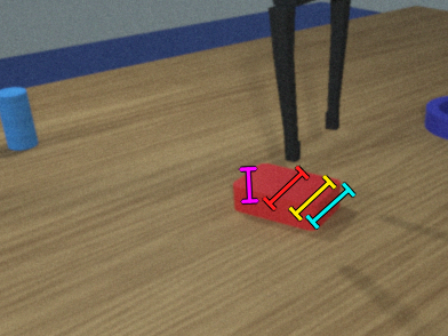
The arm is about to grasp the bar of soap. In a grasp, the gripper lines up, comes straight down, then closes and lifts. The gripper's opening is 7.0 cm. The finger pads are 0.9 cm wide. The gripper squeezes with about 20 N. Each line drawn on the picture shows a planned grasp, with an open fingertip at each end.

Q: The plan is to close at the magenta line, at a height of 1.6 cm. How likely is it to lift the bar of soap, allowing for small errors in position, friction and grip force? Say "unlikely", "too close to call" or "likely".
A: unlikely
